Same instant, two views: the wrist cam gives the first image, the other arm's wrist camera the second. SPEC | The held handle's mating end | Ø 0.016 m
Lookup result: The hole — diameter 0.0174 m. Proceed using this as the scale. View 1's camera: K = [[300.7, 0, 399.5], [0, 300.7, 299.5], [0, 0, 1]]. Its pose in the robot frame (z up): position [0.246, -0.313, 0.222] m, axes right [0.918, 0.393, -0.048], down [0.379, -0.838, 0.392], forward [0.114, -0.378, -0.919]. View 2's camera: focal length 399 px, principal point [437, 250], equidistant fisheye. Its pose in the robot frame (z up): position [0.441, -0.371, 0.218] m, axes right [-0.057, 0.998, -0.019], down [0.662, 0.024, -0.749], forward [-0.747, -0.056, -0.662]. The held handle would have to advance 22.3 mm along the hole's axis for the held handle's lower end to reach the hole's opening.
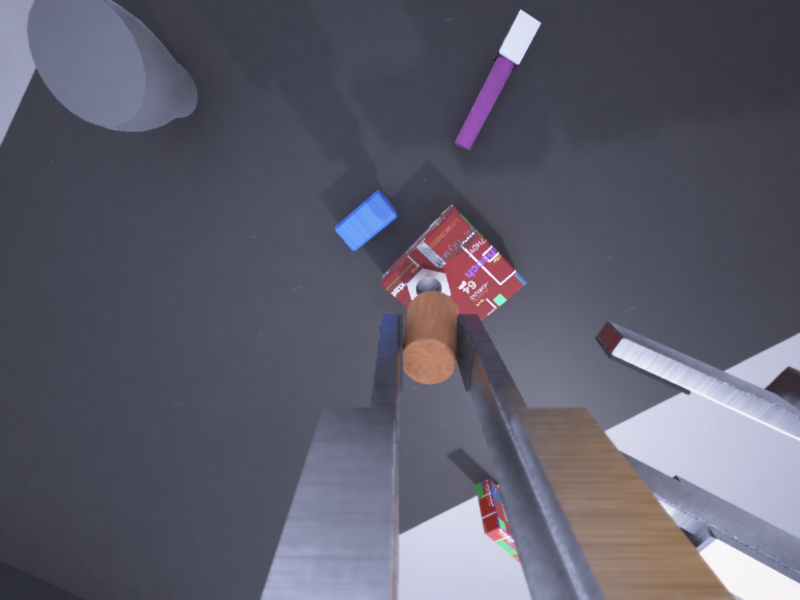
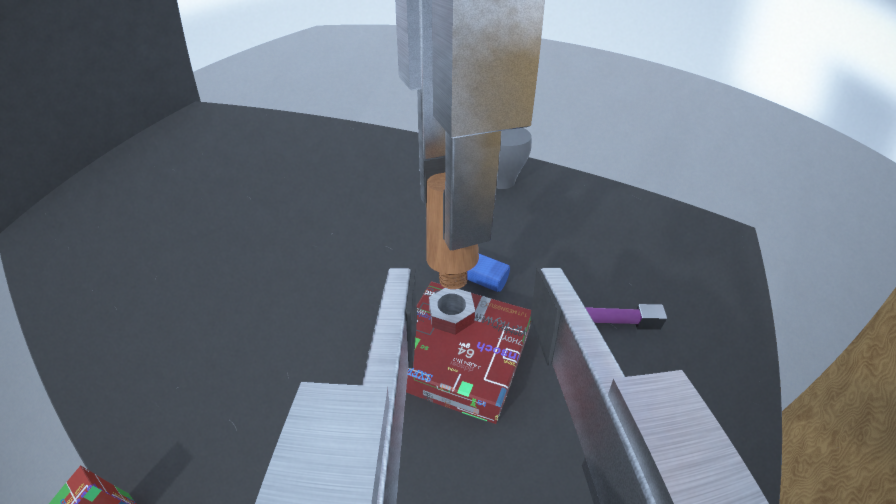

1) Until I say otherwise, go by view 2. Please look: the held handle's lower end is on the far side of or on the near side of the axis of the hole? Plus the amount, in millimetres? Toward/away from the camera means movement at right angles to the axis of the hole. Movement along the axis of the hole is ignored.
Near side, 2.0 mm
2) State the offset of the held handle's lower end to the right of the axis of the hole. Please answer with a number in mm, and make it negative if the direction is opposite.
0.8
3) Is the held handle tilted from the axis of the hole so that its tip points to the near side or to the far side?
Near side
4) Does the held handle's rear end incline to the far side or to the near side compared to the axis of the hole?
Far side
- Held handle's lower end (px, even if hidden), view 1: [434, 302]
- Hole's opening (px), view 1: [428, 289]
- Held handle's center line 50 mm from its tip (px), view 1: [429, 347]
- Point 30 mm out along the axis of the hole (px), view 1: [431, 308]
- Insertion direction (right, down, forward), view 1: [0.05, -0.39, 0.92]
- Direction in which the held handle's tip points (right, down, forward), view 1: [0.14, -0.38, 0.91]
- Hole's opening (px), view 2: [451, 304]
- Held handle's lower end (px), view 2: [453, 280]
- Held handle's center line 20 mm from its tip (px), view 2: [452, 252]
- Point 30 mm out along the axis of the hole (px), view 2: [452, 268]
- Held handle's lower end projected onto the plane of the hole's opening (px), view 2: [453, 306]
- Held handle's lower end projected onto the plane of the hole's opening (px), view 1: [432, 289]
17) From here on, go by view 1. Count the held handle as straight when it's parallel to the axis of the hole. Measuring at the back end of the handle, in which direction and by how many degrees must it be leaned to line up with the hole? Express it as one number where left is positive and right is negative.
-5°
